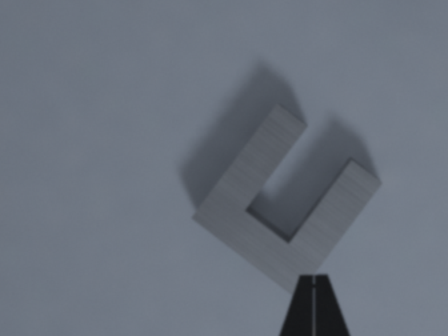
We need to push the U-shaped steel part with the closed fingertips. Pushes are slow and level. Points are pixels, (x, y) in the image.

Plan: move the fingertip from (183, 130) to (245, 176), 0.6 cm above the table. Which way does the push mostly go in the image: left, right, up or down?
right

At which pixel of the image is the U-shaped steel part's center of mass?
(282, 204)

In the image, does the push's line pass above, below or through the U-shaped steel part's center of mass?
Through it

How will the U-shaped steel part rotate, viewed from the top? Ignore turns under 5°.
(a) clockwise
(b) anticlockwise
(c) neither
c
